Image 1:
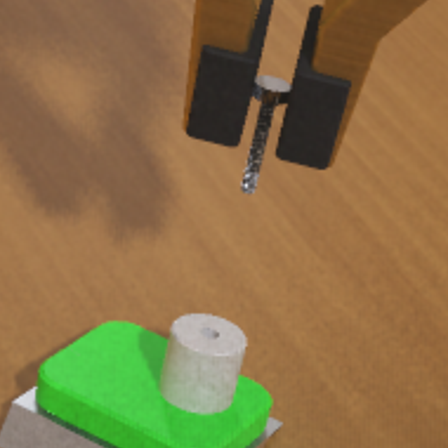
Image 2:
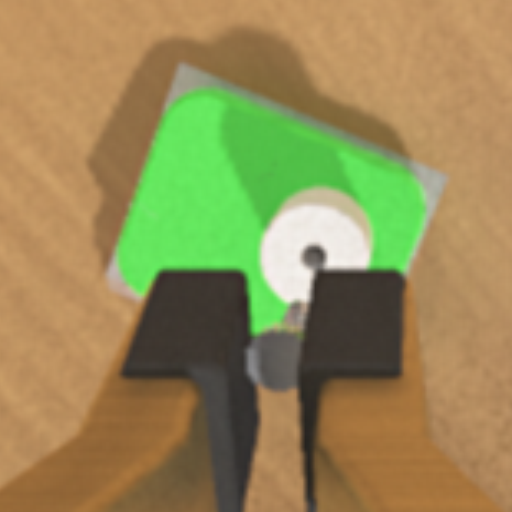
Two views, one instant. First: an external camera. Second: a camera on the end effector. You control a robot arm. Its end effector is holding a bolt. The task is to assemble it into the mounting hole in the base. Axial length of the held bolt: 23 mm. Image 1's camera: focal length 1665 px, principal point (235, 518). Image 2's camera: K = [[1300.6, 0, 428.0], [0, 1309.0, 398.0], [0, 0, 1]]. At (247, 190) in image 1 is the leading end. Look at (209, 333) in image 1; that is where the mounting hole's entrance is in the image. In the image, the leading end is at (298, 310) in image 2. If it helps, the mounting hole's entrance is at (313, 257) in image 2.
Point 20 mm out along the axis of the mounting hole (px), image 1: (229, 248)
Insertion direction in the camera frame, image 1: [-0.21, 0.78, 0.58]
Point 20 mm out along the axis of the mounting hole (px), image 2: (301, 287)
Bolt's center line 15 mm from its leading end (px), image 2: (286, 342)
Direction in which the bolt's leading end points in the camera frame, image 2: [0.00, -0.31, 0.95]
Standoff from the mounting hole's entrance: 33.1 mm
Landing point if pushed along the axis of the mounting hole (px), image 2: (320, 257)
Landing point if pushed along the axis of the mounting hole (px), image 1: (213, 334)
